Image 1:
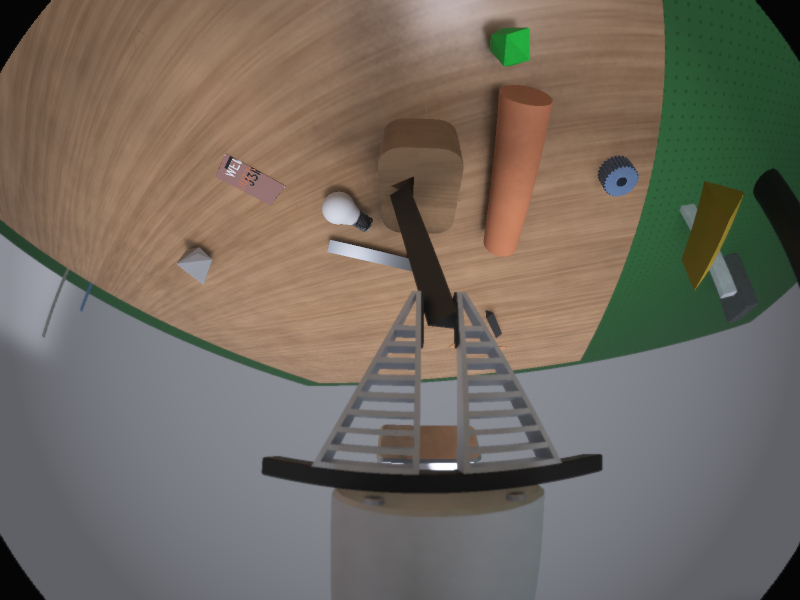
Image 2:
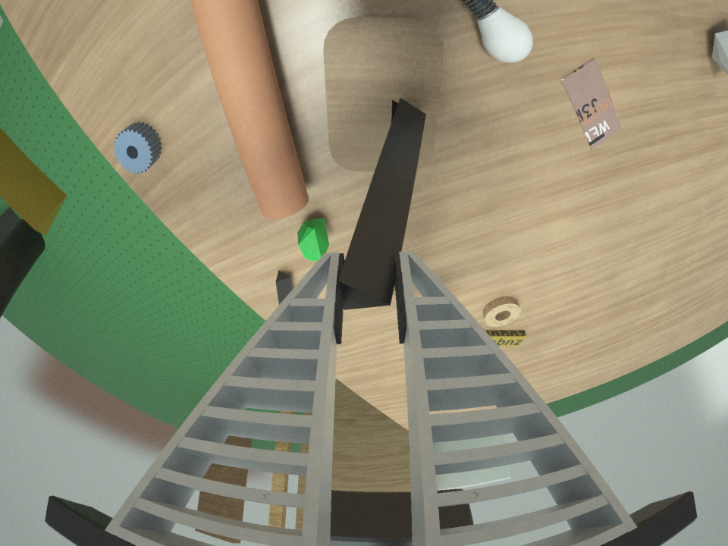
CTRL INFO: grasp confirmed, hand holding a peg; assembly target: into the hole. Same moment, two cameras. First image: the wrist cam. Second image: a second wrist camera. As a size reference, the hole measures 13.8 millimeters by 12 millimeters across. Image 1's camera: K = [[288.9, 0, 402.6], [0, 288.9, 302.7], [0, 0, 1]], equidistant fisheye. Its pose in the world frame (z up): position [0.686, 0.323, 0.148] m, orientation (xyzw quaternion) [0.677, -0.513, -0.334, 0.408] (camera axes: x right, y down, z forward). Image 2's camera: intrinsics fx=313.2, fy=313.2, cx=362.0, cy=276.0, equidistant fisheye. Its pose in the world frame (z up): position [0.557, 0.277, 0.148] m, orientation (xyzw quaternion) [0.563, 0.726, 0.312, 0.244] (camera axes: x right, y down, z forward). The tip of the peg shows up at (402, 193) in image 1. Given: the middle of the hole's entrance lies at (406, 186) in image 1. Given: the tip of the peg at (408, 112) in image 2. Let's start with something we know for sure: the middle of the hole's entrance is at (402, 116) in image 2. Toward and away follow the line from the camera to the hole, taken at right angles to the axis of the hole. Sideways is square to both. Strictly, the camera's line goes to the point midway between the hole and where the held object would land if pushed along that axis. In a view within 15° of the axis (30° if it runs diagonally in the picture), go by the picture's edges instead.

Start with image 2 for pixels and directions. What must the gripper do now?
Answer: Tilt the peg's back end 16° to the right and 4° toward the viewer, pivoting on its tip. Move the peg 3 mm to the left and 2 mm away from the viewer. Then slide it straight in.
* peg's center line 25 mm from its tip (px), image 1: (412, 222)
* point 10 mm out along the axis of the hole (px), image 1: (405, 199)
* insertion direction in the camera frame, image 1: [0.03, -0.90, 0.44]
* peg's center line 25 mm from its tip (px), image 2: (399, 145)
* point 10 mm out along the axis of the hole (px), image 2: (405, 125)
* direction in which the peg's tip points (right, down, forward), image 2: [0.22, -0.81, 0.54]
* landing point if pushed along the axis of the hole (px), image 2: (407, 110)
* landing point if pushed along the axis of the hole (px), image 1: (402, 190)
